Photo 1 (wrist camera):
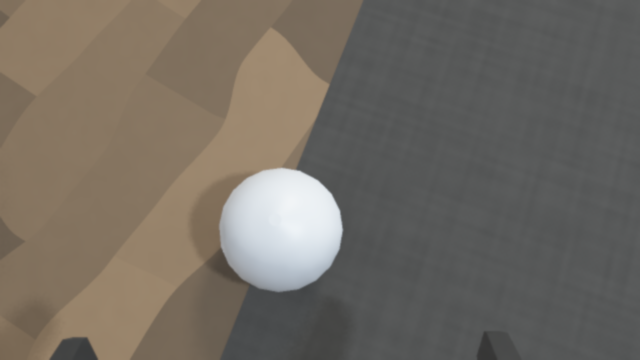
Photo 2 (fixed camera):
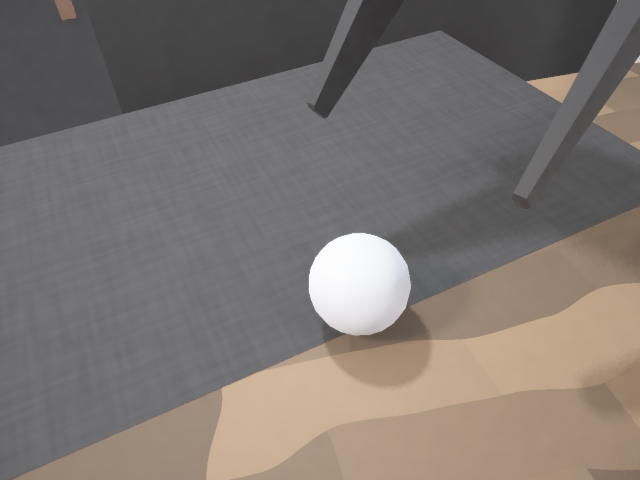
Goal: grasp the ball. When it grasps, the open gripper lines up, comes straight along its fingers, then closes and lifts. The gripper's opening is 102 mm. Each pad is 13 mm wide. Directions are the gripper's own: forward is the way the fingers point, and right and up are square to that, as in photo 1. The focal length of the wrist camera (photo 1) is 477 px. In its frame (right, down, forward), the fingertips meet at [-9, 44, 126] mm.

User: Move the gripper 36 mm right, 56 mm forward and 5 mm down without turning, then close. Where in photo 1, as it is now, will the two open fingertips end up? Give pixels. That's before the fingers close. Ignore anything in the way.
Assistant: [253, 222] and [534, 218]

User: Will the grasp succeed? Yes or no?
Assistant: No

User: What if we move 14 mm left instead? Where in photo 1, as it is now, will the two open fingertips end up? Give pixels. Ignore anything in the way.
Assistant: [40, 350] and [426, 344]

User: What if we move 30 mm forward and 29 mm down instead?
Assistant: [150, 323] and [441, 318]

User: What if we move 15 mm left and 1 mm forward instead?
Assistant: [39, 348] and [424, 342]

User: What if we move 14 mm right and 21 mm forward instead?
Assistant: [167, 286] and [508, 280]
